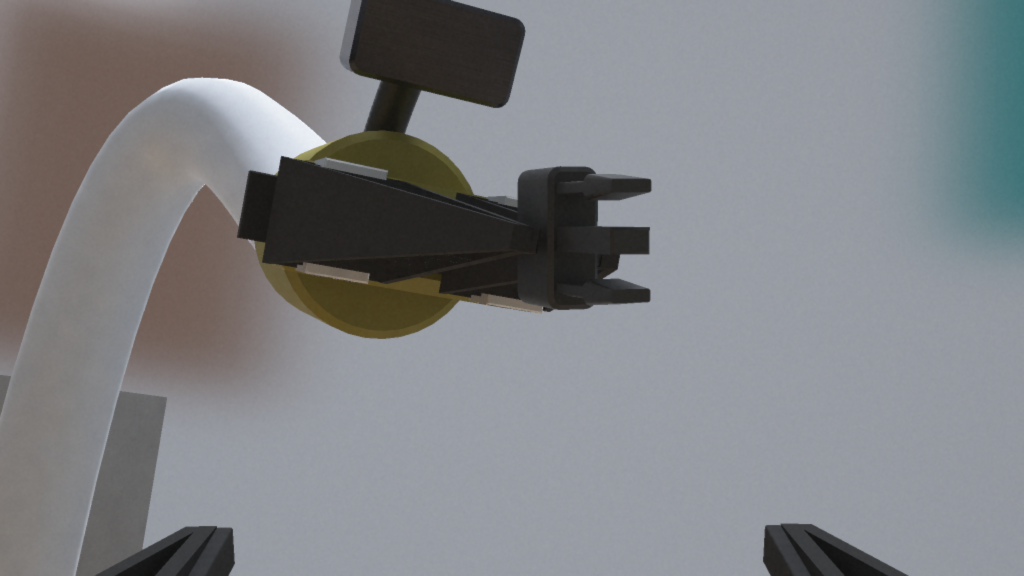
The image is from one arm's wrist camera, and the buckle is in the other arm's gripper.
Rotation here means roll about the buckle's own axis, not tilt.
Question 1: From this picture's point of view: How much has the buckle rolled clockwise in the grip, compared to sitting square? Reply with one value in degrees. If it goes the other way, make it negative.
-11
